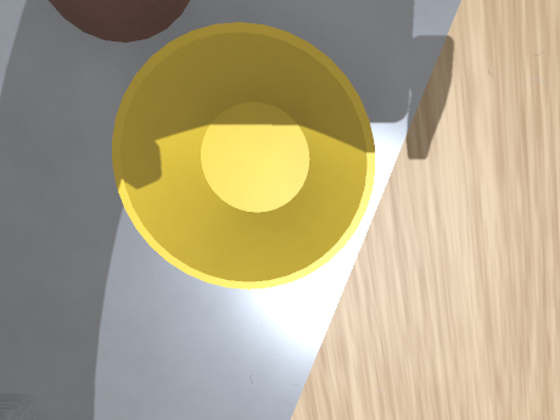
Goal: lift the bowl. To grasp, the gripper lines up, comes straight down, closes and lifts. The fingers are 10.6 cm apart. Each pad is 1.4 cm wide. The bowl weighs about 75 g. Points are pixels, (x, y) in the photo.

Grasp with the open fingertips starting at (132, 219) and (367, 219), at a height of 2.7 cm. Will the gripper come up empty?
No
